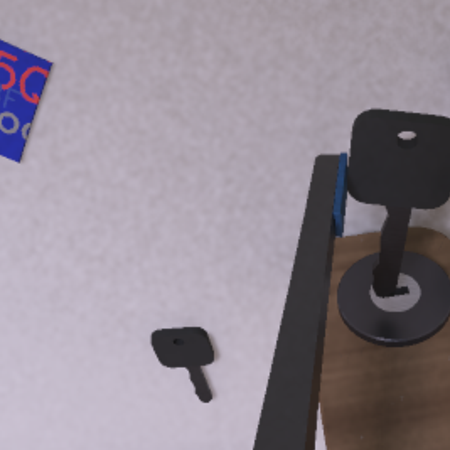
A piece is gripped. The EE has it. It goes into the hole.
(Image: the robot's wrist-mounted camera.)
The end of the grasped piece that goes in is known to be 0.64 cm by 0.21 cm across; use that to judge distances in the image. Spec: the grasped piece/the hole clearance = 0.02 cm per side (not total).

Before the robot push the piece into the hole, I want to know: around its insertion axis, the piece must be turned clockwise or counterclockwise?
Counterclockwise
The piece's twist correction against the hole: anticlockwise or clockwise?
The twist correction is anticlockwise.
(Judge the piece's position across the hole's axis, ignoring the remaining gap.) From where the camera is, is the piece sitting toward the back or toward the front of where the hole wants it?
front
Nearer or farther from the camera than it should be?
nearer
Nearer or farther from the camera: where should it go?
farther
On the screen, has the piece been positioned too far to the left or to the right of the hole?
It has been positioned too far to the left.
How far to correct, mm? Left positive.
-3.4 mm
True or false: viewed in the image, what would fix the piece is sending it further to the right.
True
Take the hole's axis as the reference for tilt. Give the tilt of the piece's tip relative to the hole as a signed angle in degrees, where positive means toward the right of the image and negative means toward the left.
-7°
